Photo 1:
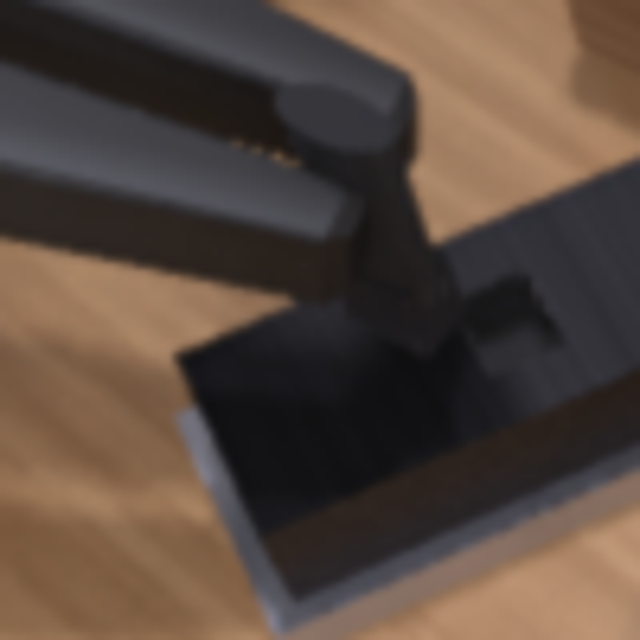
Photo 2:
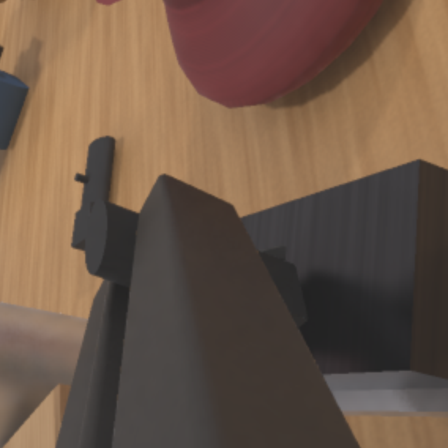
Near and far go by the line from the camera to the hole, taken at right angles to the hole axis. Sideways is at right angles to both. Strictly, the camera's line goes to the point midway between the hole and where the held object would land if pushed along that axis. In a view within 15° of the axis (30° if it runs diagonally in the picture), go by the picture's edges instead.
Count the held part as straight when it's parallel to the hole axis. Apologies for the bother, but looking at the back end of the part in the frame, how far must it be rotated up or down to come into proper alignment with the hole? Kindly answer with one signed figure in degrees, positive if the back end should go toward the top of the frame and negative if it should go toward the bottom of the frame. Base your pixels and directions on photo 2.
-4°

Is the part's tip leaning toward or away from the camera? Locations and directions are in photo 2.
It's leaning toward the camera.

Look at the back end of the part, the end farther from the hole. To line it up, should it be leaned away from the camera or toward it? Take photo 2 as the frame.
Toward it

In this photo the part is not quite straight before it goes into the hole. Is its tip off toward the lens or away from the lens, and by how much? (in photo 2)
Toward the lens, 2°

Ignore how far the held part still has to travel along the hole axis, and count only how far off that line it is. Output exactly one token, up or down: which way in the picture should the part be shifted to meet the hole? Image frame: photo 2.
up

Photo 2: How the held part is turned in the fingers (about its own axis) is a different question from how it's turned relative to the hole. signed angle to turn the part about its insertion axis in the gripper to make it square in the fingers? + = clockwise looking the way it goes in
-16°

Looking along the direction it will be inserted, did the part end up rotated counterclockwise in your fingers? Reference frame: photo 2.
No

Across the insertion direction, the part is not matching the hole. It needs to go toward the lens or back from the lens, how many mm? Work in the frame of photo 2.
Back from the lens, 8 mm.

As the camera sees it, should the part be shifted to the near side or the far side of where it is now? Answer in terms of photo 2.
the far side

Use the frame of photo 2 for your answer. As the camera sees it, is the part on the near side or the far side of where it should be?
the near side

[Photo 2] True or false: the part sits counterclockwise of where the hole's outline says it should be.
True.

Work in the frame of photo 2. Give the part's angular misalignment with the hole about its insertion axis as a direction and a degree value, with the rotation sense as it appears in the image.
anticlockwise 31 deg

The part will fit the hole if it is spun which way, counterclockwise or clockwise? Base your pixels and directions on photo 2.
clockwise
